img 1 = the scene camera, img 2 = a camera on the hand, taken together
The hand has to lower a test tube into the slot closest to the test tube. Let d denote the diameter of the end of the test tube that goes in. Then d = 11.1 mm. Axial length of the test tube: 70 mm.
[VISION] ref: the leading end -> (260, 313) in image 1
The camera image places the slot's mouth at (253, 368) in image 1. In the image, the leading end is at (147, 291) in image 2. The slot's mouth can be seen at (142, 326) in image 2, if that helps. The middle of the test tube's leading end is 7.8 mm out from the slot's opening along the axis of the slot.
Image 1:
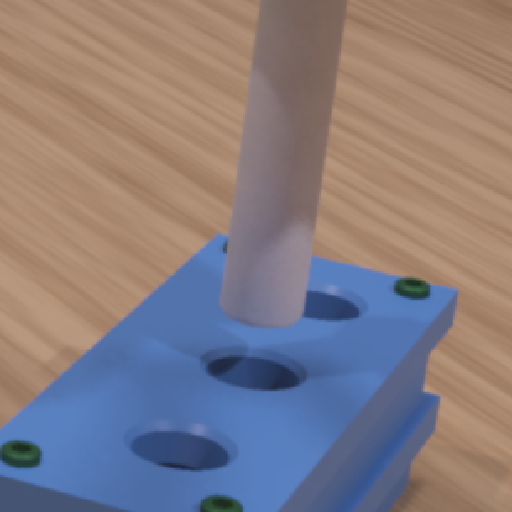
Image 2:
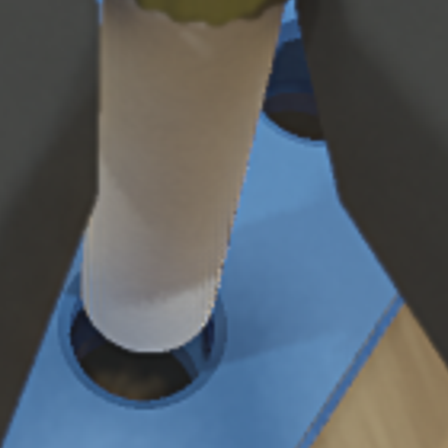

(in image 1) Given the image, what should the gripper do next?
It's lined up and straight, so slide it straight in.

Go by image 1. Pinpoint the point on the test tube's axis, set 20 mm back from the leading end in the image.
(279, 173)

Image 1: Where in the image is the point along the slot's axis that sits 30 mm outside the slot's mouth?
(282, 159)

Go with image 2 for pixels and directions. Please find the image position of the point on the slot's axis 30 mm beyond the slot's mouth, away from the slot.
(162, 197)

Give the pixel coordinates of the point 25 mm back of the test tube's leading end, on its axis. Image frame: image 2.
(165, 176)

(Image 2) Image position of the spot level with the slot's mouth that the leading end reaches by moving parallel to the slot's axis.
(143, 321)

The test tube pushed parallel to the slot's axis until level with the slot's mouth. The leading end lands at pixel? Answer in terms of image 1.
(252, 366)

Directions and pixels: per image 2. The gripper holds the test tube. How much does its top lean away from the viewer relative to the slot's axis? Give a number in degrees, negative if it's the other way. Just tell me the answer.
0

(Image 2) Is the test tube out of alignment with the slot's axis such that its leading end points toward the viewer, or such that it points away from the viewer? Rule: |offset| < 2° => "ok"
ok
